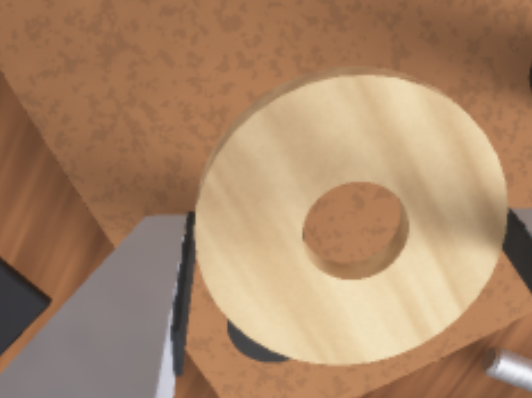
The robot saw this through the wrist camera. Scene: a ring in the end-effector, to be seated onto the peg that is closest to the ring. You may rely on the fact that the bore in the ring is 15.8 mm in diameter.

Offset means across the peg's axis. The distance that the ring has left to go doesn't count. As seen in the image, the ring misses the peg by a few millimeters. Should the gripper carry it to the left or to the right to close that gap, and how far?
To the left, 14.9 mm

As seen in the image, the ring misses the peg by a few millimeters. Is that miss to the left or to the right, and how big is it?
To the right, 14.9 mm

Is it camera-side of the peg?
Yes.

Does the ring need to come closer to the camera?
No.

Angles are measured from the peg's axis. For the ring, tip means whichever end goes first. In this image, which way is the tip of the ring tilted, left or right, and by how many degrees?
Left, 2 degrees

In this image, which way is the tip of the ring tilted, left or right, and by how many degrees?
Left, 2 degrees

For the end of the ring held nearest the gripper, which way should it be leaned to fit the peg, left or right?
left
